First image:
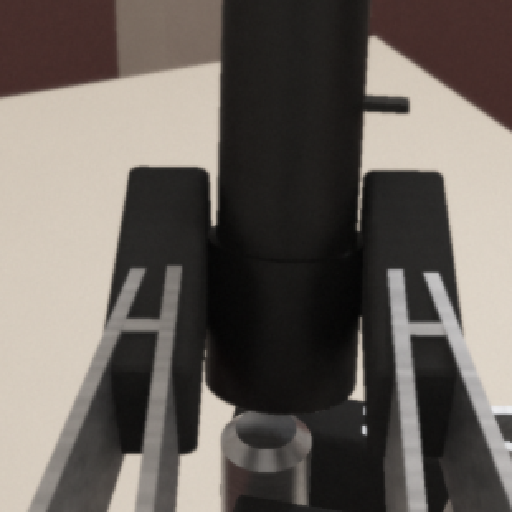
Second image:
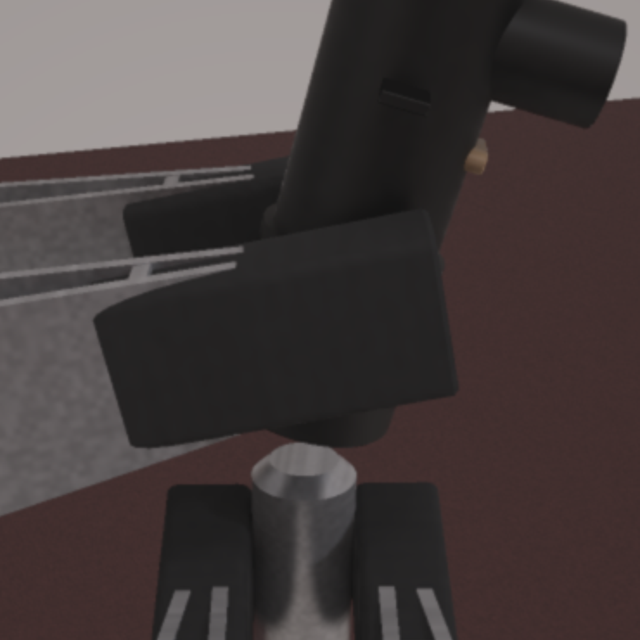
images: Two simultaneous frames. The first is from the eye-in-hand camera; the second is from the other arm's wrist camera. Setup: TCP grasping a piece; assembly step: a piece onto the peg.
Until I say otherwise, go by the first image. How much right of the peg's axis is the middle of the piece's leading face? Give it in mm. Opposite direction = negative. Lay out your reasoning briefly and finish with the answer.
Leading end at (280, 381), peg at (266, 428)
Gap along the axis ≈ 7.8 mm
Pushed straight on, it lands at (279, 428)
Its miss has a component of 13.0 px right
Scale that way ≈ 7.75 px/mm
Offset = 13.0 / 7.75 = 1.7 mm
=> 1.7
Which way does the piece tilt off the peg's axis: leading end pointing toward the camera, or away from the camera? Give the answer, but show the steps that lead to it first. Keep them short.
If it were straight, the piece would be seen about 50° from end-on
It's seen about 65° from end-on
Its tail end leans 65 - 50 = 15° away from the camera, so its leading end points toward the camera
=> Toward
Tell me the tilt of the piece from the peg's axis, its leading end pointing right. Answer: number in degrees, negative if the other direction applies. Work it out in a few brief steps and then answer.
Leading end at (280, 381)
30 mm back along its center line: (290, 150)
If it were straight, that would be at (286, 174)
The difference has a component of 3.6 px right
At about 8.66 px/mm, that's 3.6 / 8.66 = 0.4 mm
Its tail end leans asin(0.4 / 30) = 1° that way, so its leading end points left
=> -1
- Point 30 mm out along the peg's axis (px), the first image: (270, 233)
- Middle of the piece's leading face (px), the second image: (304, 402)
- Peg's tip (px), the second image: (304, 458)
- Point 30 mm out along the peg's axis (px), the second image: (307, 197)
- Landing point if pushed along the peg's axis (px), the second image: (303, 466)
